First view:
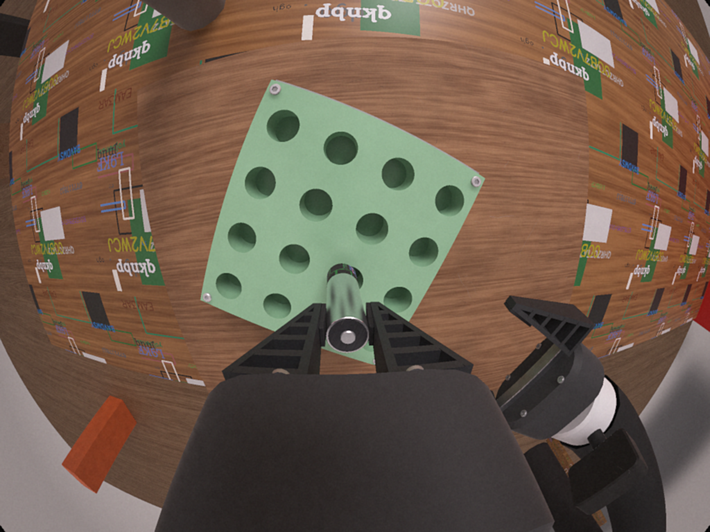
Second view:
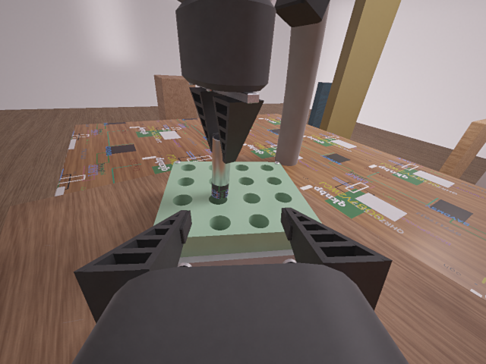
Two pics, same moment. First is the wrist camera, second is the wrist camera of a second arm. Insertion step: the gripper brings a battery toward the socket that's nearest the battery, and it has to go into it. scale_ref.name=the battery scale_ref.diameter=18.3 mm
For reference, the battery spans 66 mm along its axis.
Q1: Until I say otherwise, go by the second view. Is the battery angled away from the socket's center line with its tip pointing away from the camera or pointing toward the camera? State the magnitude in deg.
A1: 2° away
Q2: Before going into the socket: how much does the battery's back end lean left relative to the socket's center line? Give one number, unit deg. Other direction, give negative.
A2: -1
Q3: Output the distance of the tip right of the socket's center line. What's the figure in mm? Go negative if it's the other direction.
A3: 2
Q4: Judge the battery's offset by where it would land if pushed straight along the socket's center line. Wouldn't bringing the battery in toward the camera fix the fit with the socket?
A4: Yes
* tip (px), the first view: x=341, y=276
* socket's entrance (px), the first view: x=347, y=280
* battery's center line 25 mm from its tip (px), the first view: x=343, y=294
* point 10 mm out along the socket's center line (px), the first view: x=348, y=287
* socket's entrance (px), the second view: x=218, y=199
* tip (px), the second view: x=219, y=193
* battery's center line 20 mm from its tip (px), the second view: x=220, y=178
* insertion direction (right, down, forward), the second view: [-0.08, 0.85, 0.51]
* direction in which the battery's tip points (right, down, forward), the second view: [-0.11, 0.83, 0.54]
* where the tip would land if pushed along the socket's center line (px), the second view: x=219, y=196
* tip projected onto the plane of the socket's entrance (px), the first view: x=341, y=275
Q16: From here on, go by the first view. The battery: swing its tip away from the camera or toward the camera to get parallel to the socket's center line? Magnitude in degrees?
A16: 0°
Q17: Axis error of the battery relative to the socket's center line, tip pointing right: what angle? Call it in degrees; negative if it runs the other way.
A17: -3
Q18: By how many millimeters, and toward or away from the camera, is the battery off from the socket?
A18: 4 mm toward the camera.
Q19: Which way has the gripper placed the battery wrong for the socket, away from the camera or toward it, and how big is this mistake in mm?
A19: Toward the camera, 4 mm.
